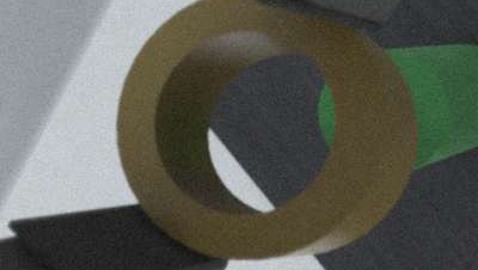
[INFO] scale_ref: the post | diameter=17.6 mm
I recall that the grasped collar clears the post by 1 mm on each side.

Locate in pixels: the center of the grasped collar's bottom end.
(286, 134)

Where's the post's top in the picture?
(380, 113)

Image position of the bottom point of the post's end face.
(396, 174)

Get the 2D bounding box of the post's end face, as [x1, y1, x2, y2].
[318, 50, 448, 175]

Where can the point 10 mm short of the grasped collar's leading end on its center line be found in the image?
(258, 127)

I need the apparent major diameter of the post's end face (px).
131

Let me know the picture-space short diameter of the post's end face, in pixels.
125

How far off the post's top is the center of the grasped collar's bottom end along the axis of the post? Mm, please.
25.6 mm

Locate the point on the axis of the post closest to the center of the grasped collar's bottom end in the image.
(303, 129)

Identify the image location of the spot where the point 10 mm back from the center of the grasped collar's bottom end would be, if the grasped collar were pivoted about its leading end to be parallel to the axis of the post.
(248, 142)

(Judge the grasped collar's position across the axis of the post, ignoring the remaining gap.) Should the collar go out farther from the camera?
No

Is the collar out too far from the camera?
Yes

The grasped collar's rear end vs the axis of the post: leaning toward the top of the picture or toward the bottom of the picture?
Up

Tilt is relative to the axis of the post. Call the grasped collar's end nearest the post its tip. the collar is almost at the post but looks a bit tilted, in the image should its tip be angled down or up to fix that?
its tip should be angled up.

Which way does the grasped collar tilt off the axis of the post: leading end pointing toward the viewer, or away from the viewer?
Away

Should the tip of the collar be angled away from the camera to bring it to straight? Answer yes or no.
no
